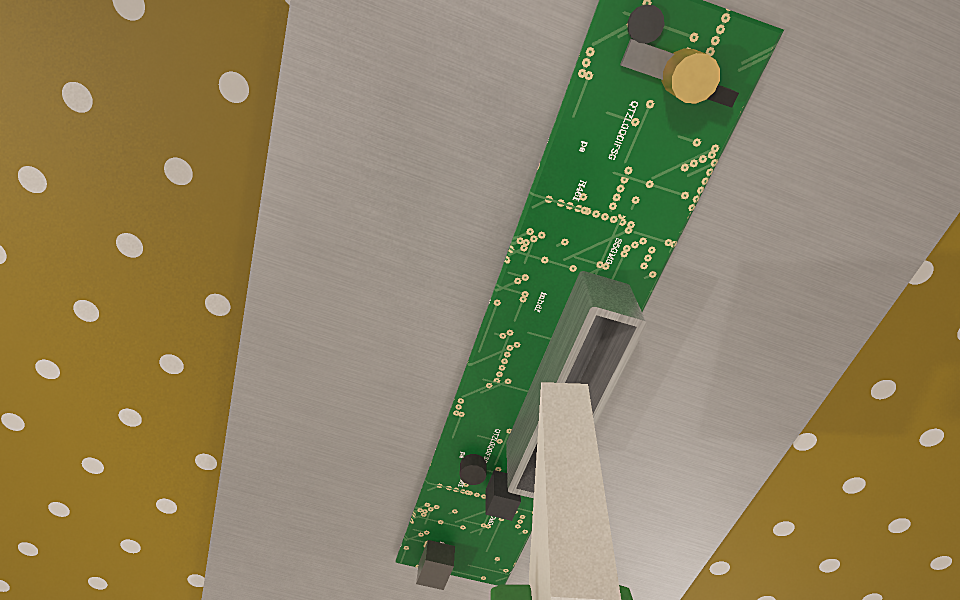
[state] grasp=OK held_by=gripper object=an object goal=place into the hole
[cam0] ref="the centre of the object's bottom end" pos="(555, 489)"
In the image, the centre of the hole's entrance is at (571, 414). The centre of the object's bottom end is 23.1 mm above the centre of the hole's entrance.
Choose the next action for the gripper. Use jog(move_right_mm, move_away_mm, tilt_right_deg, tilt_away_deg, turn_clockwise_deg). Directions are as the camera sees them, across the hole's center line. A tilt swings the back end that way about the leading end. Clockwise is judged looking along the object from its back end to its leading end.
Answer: jog(5.1, 3.3, 3, -1, 17)

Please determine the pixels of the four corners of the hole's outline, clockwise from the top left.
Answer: (596, 315), (637, 326), (551, 497), (515, 488)

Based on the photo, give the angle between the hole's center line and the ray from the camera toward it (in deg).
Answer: 39

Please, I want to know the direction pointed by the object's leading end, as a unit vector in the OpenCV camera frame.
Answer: [0.07, -0.49, 0.87]

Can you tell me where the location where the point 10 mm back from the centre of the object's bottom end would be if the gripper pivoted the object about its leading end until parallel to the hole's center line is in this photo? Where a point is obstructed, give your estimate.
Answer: (561, 537)

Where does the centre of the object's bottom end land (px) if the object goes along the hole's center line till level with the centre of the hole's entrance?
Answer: (544, 404)
